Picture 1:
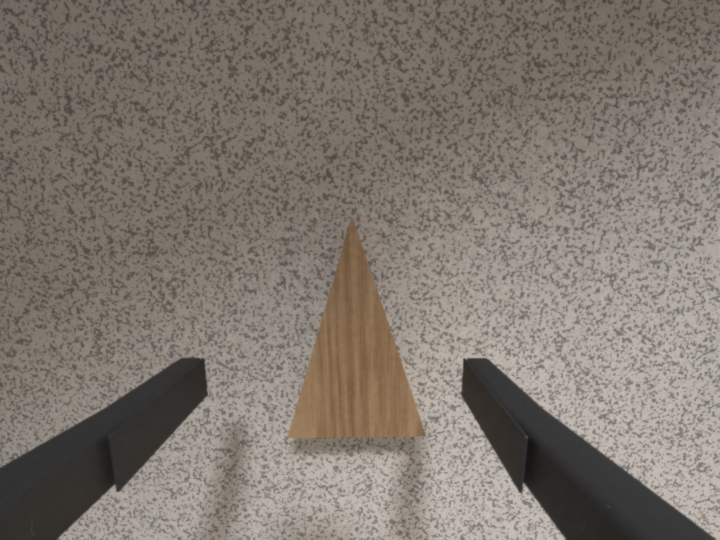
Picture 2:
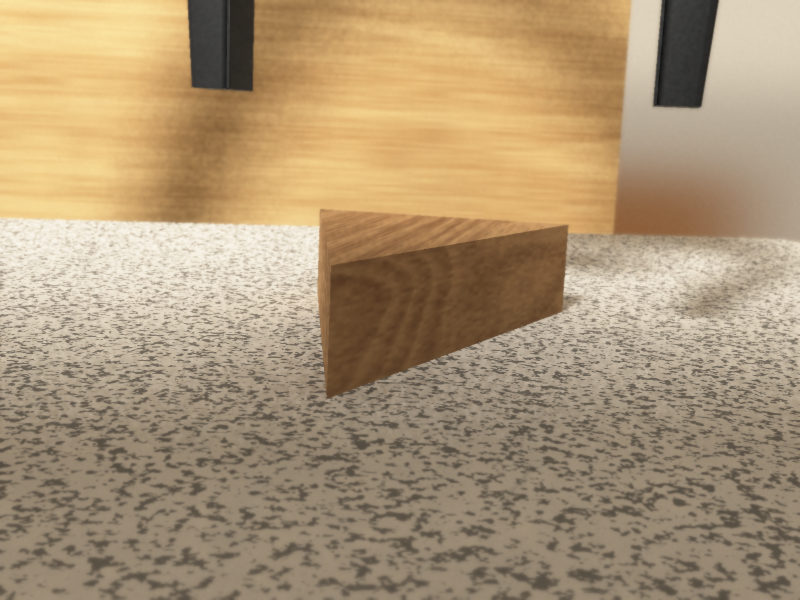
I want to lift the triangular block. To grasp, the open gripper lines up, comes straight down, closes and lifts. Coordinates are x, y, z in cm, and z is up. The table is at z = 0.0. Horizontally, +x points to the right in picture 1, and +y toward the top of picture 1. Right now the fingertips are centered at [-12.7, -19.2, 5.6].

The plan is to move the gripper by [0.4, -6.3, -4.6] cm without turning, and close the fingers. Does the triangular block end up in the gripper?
No

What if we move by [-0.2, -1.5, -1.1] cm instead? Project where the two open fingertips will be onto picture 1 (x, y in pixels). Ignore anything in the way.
[219, 394] and [445, 394]

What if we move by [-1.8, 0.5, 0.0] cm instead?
[156, 364] and [413, 365]

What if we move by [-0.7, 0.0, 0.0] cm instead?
[187, 376] and [442, 376]

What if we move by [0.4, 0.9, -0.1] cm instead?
[216, 353] and [473, 353]

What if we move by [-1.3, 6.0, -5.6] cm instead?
[230, 217] and [406, 217]

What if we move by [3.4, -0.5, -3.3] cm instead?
[313, 350] and [505, 350]
